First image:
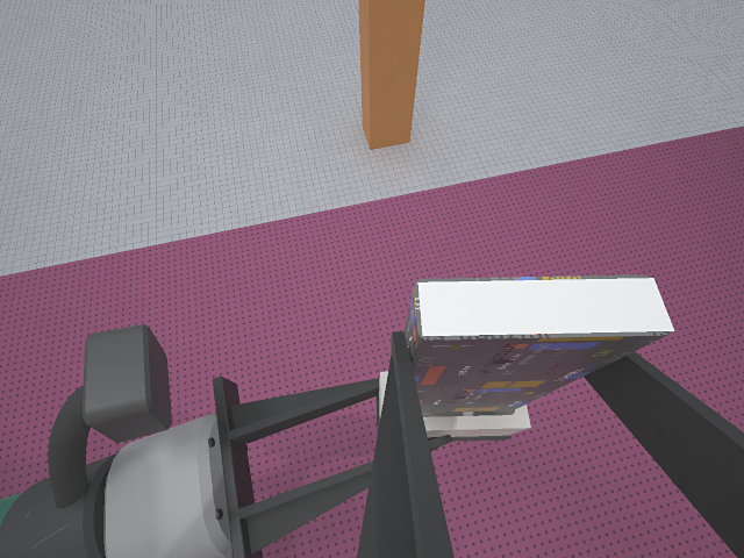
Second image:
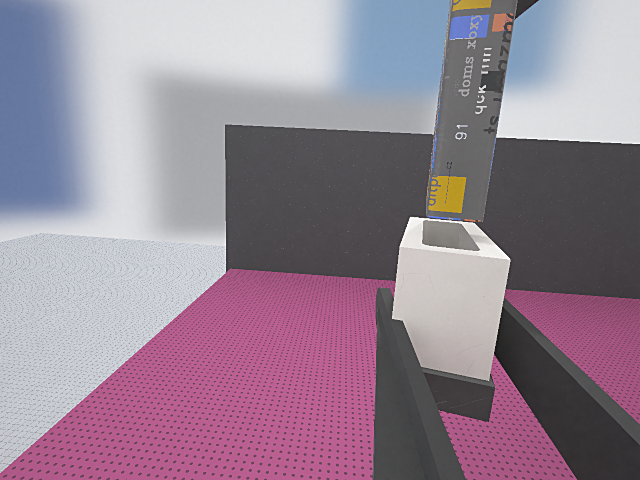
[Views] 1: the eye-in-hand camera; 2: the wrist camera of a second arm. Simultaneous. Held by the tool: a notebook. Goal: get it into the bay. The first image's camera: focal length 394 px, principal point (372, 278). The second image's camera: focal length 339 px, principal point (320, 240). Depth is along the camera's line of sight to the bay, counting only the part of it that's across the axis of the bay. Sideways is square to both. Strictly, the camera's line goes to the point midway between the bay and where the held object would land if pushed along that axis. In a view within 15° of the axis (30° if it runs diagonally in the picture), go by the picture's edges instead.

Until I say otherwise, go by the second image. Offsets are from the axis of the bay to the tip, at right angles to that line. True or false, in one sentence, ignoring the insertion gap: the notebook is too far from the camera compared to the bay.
False, it is not too far from the camera.
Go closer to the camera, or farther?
Farther.
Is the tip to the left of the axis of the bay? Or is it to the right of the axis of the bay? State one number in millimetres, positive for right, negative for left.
0
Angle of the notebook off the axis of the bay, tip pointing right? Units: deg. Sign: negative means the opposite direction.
0
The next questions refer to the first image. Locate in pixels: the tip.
(453, 395)
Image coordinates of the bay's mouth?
(453, 399)
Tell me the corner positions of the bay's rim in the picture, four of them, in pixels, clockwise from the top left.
(393, 383), (509, 380), (516, 414), (394, 417)
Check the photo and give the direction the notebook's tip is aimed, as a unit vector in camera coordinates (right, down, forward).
[-0.01, 0.46, 0.89]
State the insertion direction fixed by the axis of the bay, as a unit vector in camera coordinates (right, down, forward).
[-0.01, 0.45, 0.89]
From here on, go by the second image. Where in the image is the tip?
(448, 209)
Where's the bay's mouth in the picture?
(445, 232)
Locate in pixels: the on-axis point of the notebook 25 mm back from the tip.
(457, 137)
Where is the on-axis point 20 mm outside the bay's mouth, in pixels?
(452, 177)
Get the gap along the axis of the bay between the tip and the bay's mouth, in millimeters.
9
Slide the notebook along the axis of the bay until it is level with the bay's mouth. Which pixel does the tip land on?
(444, 232)
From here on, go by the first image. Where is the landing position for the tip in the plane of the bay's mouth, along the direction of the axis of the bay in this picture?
(449, 398)
